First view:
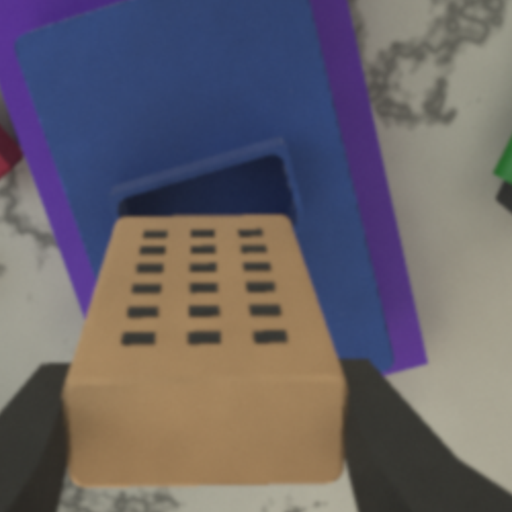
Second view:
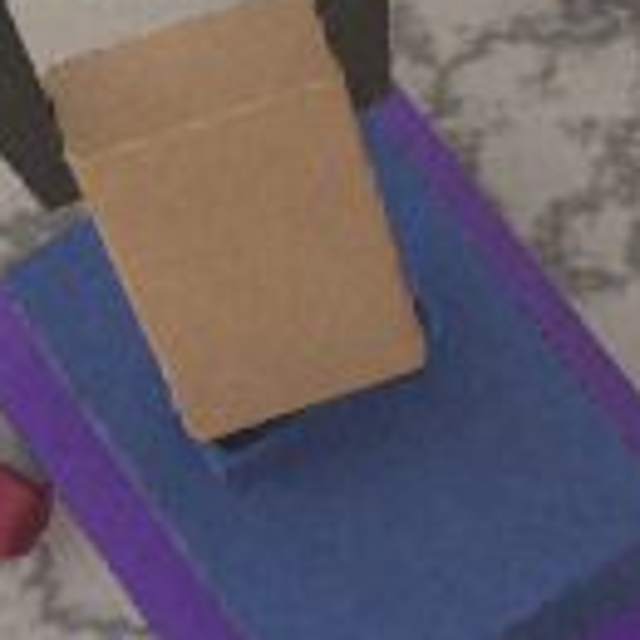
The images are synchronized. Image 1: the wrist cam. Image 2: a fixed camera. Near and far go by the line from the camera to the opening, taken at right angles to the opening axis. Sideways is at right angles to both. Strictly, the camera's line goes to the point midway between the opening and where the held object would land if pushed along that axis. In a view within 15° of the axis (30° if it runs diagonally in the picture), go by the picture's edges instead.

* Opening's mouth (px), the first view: (207, 213)
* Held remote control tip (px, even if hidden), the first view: (203, 252)
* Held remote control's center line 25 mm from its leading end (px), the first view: (203, 286)
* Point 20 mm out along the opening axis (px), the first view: (208, 235)
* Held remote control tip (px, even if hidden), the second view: (298, 360)
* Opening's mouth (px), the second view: (304, 352)
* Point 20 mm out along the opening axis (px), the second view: (284, 297)
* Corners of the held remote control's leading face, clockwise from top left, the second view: (170, 358), (397, 281), (425, 363), (197, 441)
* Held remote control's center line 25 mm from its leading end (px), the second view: (271, 289)
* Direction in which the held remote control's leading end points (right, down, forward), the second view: [0.01, 0.46, 0.89]
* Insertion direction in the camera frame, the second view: [0.01, 0.46, 0.89]
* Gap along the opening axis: 10 mm
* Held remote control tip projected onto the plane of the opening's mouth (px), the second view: (308, 388)
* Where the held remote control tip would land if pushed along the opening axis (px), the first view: (203, 240)
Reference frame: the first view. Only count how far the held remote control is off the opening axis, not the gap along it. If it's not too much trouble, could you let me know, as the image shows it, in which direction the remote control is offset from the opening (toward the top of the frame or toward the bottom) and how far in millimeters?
Toward the bottom of the frame, 6 mm
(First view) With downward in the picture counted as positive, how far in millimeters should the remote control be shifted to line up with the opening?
-6 mm
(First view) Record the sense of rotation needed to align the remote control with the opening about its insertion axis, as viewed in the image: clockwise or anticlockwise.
anticlockwise
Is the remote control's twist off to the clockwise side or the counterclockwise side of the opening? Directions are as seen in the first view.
clockwise
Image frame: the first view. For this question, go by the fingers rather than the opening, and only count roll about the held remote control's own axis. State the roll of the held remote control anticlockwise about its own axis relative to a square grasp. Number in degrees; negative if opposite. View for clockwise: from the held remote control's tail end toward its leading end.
0.0
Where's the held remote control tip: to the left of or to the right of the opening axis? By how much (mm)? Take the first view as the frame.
1 mm left
